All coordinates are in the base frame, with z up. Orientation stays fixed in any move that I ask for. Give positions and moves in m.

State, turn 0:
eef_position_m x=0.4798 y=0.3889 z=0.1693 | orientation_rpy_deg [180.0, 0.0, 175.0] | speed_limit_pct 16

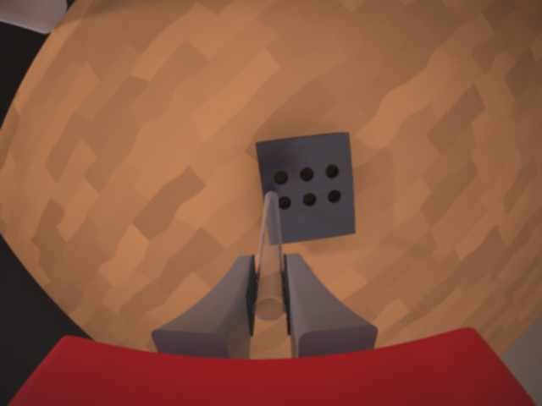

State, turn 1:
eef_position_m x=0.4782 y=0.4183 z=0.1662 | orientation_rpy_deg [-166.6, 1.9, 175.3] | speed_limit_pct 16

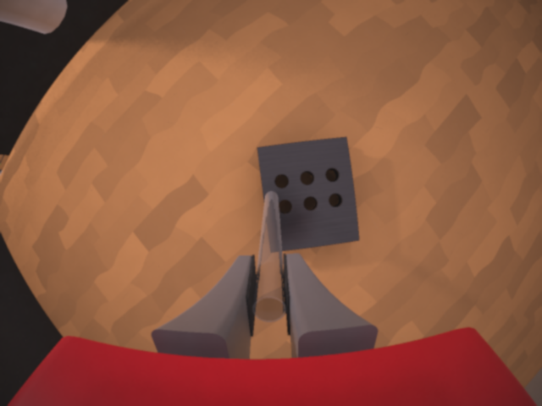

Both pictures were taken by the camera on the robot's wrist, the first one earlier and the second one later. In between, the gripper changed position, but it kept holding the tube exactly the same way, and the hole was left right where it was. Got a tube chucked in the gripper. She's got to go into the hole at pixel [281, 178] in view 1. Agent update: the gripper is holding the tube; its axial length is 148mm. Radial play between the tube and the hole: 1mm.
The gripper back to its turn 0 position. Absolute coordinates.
x=0.4798 y=0.3889 z=0.1693
